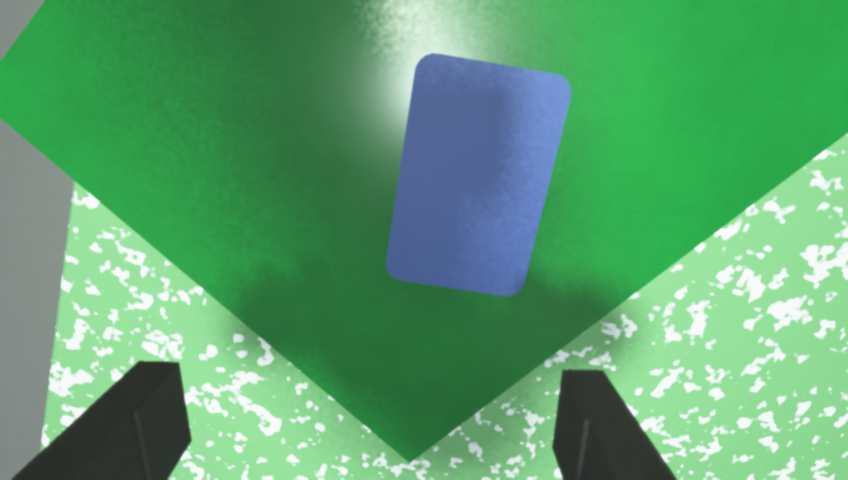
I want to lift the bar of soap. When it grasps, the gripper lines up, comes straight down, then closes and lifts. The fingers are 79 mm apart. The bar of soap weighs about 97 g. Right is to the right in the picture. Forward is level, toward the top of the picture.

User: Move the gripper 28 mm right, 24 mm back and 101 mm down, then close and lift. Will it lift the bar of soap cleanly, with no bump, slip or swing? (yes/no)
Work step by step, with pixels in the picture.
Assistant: Open fingertips: (371, 296) and (559, 300)
Their height above the table: 19 mm
Way in: clear.
The fingers overlap it by 7 mm from their tips.
They only catch its edge, so the first finger pushes it aside.
Answer: no

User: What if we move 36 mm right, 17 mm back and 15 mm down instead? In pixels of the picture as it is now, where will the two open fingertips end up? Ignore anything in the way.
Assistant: (367, 422) and (680, 428)
